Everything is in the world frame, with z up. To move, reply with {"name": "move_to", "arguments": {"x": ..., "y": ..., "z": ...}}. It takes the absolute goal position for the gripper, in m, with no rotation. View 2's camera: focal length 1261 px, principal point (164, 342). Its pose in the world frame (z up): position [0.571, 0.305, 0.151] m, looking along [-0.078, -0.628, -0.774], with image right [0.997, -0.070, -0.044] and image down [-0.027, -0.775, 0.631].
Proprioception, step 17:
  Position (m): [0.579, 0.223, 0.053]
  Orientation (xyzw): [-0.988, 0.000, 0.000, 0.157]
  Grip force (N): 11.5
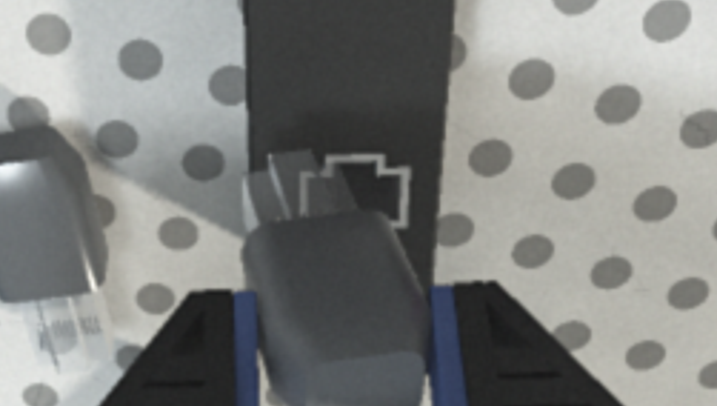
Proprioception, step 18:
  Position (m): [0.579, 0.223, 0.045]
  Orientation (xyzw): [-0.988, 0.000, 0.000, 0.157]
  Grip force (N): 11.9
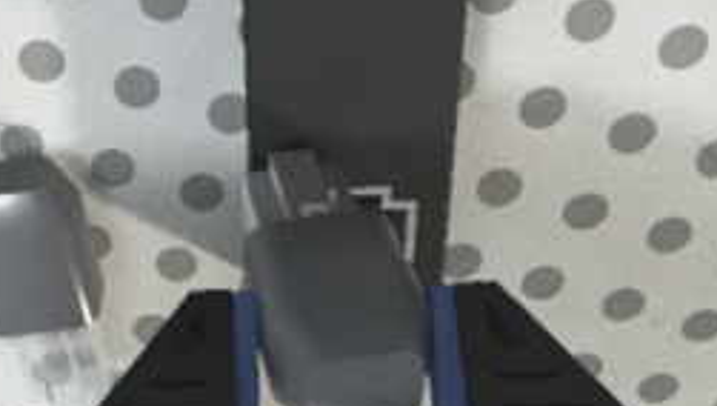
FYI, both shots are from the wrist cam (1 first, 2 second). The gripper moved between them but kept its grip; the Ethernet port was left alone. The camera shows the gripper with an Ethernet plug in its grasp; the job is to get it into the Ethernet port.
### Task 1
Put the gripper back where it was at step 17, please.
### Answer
{"name": "move_to", "arguments": {"x": 0.579, "y": 0.223, "z": 0.053}}
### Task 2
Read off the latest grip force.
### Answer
11.9 N
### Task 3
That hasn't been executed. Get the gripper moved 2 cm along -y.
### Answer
{"name": "move_to", "arguments": {"x": 0.579, "y": 0.203, "z": 0.045}}
